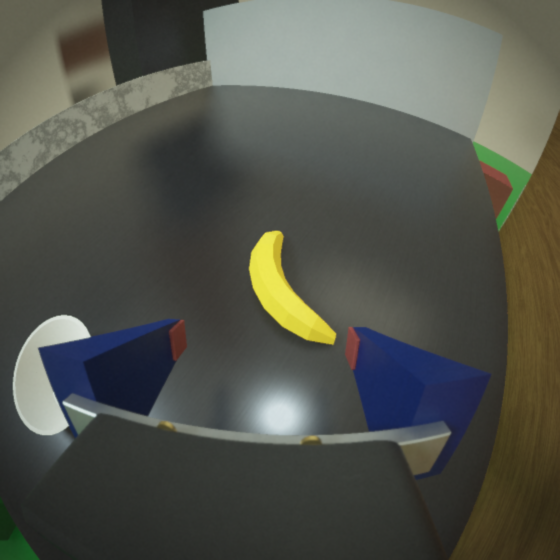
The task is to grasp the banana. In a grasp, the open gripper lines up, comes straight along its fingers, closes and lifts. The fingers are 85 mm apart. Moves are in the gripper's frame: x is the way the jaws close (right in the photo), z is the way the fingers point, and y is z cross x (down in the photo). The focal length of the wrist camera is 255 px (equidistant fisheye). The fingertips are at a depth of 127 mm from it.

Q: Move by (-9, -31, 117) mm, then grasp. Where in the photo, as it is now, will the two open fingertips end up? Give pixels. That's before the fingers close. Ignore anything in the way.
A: (222, 251) and (312, 253)

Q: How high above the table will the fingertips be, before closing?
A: 11 mm

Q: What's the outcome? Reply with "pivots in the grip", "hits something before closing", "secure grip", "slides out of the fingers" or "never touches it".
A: secure grip

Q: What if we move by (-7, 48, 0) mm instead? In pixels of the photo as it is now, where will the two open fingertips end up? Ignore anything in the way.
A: (184, 401) and (323, 411)

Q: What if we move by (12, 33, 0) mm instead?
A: (212, 386) and (359, 390)
